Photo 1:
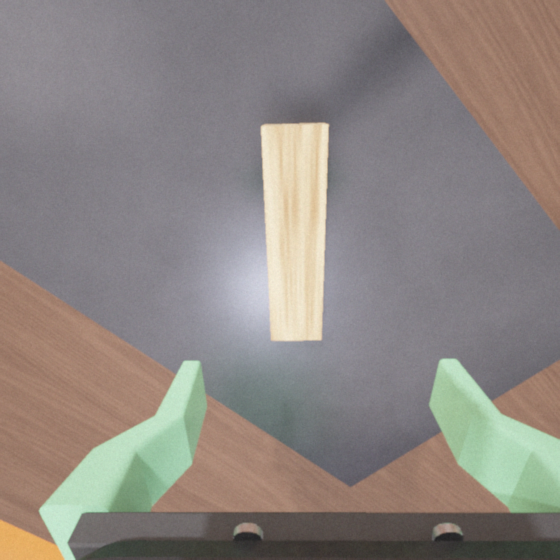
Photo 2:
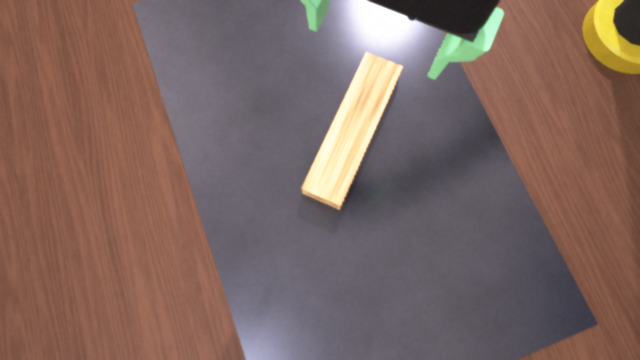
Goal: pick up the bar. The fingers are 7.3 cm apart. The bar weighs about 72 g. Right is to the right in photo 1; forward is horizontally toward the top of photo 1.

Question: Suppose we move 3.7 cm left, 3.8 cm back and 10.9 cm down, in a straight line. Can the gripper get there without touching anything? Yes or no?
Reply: Yes

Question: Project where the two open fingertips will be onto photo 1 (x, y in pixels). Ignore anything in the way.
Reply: (186, 309) and (299, 308)

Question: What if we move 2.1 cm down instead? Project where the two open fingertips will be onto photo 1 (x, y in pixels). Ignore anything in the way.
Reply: (214, 345) and (411, 344)

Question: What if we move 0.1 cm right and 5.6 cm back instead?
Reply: (219, 493) and (407, 493)
